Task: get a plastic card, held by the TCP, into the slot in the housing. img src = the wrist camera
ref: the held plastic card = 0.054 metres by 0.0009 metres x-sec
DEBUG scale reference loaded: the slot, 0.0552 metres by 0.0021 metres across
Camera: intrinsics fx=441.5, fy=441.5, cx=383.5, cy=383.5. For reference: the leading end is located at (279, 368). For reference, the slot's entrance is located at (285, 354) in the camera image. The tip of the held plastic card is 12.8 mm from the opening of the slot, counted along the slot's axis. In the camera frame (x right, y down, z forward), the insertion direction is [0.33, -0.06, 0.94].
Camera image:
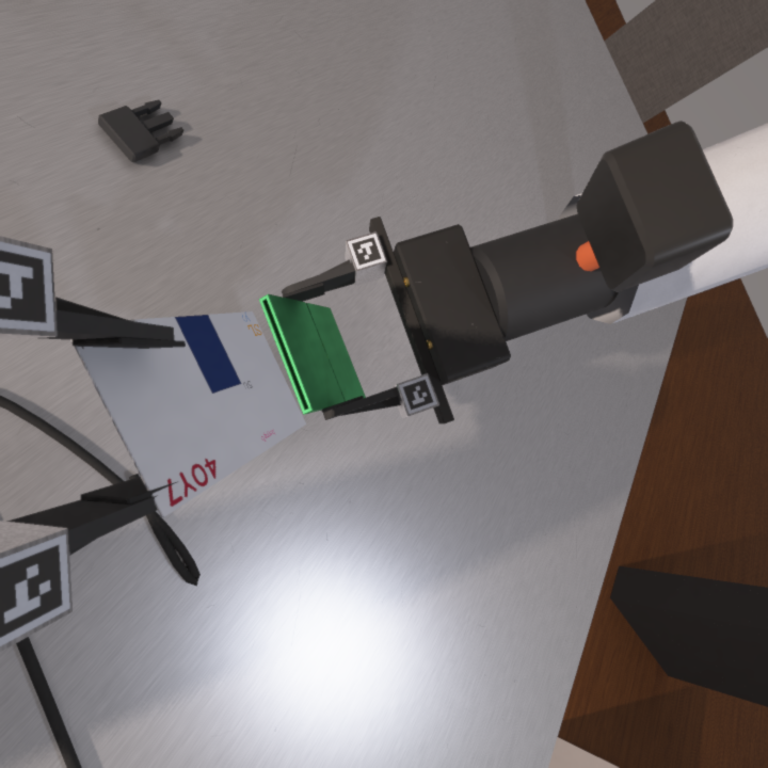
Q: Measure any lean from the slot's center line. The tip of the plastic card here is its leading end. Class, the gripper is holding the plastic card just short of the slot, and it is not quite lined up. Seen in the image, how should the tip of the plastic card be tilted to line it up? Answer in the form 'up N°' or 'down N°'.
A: down 7.5°
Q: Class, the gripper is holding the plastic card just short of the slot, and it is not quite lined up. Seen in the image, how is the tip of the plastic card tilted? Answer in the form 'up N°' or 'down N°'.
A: up 7.5°
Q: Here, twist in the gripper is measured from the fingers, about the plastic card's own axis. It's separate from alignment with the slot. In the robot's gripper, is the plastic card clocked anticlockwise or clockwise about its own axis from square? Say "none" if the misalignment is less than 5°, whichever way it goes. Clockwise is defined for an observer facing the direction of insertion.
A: anticlockwise
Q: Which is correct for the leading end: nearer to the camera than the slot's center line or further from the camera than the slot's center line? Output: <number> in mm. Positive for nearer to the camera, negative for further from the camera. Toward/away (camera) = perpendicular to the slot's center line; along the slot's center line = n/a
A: 4.6
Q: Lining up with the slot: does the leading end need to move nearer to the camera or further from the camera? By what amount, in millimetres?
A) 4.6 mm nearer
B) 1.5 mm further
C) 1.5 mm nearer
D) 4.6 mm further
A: D
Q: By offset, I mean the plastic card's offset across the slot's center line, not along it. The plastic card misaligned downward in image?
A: Yes
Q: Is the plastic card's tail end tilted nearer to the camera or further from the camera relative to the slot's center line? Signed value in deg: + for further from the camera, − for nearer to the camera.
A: -4.0
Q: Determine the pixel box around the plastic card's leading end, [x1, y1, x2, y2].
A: [252, 314, 305, 421]
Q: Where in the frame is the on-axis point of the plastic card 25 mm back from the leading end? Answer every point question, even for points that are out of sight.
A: (247, 379)
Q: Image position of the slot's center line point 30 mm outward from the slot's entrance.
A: (244, 353)
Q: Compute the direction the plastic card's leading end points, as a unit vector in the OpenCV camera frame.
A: [0.26, -0.19, 0.95]
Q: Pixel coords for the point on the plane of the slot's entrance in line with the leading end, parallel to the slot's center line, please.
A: (294, 367)
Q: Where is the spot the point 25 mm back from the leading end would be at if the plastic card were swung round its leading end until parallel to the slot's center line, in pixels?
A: (242, 370)
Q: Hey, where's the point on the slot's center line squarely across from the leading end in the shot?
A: (269, 353)
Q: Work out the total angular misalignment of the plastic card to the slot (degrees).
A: 8.5
